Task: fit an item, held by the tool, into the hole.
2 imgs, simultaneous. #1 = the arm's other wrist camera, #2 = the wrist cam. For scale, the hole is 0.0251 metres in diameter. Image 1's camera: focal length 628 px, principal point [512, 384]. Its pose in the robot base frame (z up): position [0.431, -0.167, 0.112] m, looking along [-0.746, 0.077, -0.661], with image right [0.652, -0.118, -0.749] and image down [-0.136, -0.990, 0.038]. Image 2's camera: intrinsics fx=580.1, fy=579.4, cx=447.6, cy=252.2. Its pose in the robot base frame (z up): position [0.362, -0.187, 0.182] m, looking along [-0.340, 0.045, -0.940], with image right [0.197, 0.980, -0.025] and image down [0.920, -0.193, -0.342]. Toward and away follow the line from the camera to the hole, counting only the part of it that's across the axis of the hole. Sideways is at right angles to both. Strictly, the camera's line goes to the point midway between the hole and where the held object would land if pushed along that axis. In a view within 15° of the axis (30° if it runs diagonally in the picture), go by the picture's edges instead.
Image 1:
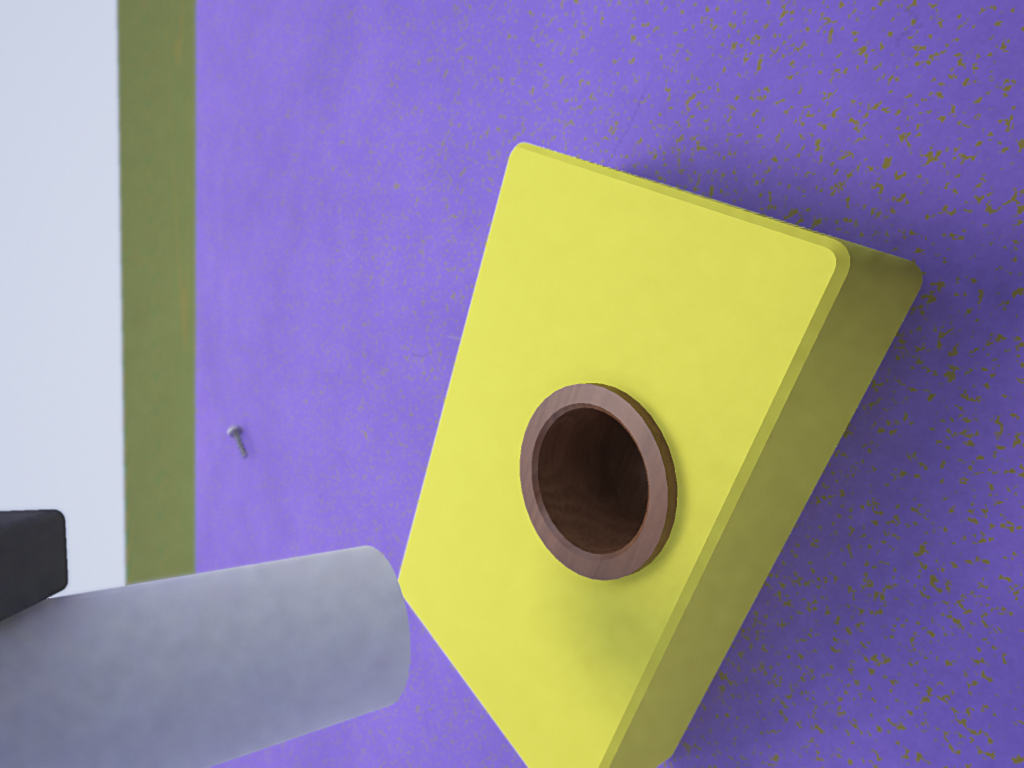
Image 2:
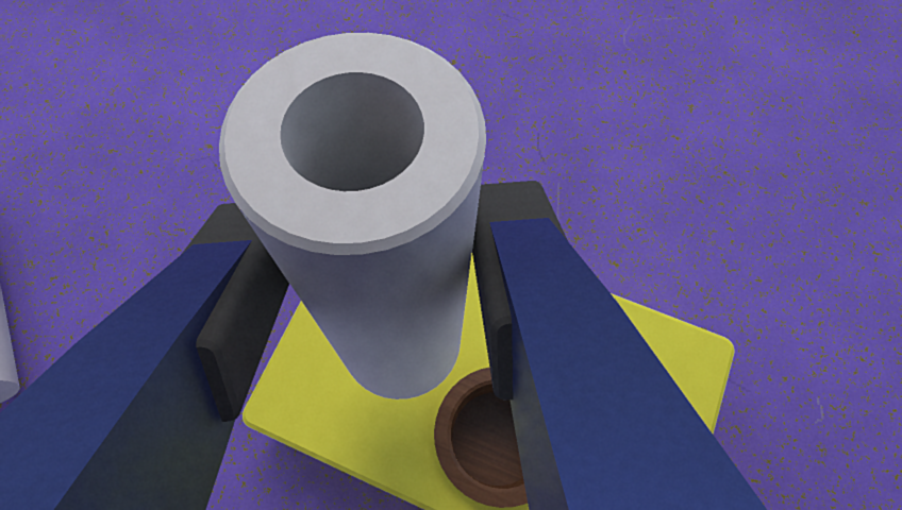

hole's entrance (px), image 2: [501, 434]
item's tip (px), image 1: [373, 623]
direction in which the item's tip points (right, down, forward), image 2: [-0.01, 0.40, 0.92]
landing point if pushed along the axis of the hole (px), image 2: [413, 362]
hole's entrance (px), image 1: [584, 481]
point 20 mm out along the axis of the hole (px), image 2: [507, 429]
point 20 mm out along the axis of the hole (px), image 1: [495, 499]
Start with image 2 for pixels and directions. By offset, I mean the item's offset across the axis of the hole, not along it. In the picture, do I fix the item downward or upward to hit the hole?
Fix it downward in the picture.
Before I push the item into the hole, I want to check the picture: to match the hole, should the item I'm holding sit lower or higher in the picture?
lower
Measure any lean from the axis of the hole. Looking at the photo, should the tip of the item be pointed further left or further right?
It should be pointed further right.
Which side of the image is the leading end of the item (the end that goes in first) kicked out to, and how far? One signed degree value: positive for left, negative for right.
2°
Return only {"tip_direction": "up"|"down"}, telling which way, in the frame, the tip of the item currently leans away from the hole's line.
{"tip_direction": "down"}
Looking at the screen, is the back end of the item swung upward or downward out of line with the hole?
upward
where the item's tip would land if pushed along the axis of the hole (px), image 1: [514, 577]
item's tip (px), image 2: [401, 338]
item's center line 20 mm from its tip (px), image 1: [243, 656]
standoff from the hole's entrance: 31 mm
